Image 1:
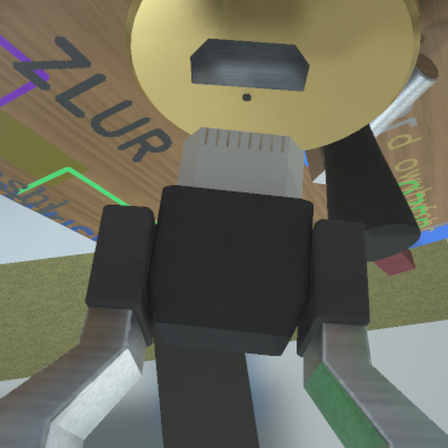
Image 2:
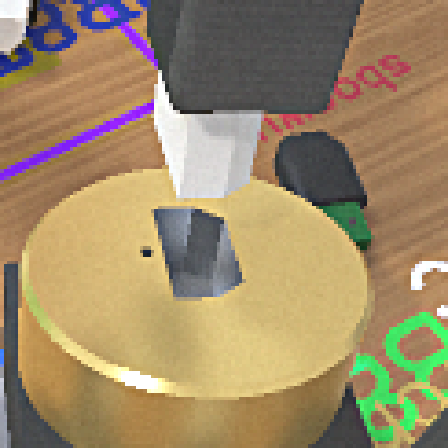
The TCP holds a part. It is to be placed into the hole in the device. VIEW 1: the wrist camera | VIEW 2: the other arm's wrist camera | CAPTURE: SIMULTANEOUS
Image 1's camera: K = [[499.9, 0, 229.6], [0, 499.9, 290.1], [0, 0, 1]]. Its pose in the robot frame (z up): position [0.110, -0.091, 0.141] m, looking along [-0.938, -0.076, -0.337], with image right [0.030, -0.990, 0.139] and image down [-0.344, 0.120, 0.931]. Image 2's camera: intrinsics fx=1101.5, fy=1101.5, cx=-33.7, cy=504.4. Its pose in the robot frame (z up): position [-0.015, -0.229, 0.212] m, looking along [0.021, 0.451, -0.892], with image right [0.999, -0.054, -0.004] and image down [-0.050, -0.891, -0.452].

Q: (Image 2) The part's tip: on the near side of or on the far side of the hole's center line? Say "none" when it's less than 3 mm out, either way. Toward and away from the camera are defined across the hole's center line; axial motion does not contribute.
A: none
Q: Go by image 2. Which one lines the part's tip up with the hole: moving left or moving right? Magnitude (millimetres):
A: 2 mm right
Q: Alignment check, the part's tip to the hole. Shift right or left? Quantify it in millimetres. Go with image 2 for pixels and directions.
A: 2 mm right
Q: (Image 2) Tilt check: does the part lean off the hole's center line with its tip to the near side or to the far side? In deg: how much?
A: 2 deg to the near side
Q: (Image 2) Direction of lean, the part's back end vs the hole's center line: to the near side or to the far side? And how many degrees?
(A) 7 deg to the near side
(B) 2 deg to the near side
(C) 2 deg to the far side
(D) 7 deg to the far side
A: C
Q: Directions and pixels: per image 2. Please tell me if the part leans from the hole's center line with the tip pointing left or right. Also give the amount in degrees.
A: 1 deg right
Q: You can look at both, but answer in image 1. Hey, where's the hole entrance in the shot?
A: (249, 65)
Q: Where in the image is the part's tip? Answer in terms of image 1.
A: (244, 149)
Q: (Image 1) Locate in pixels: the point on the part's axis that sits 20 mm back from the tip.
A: (233, 241)
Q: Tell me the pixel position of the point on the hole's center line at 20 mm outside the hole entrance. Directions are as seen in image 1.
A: (244, 148)
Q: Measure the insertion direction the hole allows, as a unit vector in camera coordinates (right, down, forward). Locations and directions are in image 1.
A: [0.06, -0.94, 0.35]
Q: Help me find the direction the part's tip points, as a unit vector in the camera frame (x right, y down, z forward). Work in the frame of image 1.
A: [0.10, -0.93, 0.34]
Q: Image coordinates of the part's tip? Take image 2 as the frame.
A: (201, 156)
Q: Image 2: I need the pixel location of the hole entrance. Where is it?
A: (198, 250)
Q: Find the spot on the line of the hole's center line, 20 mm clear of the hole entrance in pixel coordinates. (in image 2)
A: (217, 147)
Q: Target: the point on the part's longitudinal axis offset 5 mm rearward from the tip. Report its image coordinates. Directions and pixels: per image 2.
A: (205, 127)
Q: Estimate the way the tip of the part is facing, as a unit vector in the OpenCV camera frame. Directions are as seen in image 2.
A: [0.02, 0.65, 0.76]
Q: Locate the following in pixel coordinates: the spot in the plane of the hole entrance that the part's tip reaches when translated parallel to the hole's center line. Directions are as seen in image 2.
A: (184, 251)
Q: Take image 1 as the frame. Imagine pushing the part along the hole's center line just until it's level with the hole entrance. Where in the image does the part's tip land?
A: (248, 74)
